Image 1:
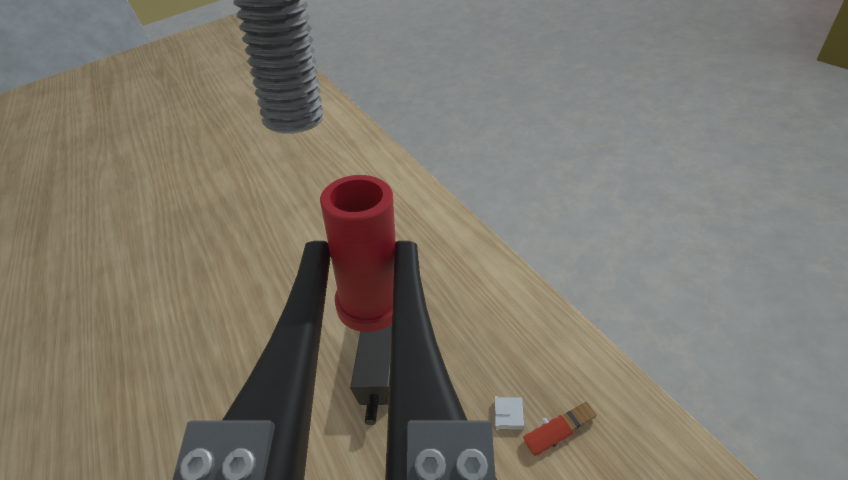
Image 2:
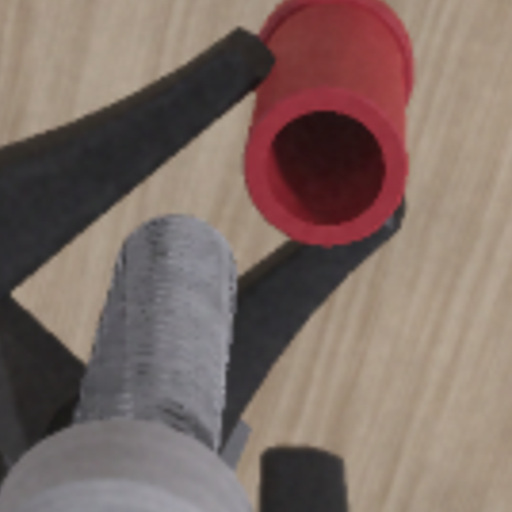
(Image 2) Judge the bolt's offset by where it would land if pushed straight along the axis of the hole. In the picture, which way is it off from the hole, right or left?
left
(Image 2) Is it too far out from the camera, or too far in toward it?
Too far out from the camera, 3.8 mm.
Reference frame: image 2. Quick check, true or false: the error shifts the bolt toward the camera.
False
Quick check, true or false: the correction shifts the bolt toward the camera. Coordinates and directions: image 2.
True
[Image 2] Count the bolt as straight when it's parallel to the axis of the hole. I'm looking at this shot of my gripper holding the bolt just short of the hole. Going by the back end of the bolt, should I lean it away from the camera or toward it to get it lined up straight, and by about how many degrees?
Away from the camera, 2°
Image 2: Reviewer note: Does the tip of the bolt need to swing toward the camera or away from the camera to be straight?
The tip needs to swing 2° toward the camera.
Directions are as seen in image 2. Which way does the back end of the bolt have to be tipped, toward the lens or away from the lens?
Away from the lens
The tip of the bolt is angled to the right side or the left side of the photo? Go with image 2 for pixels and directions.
It is angled to the left side.
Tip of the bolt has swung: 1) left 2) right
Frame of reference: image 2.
1
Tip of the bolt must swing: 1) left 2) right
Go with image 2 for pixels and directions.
2
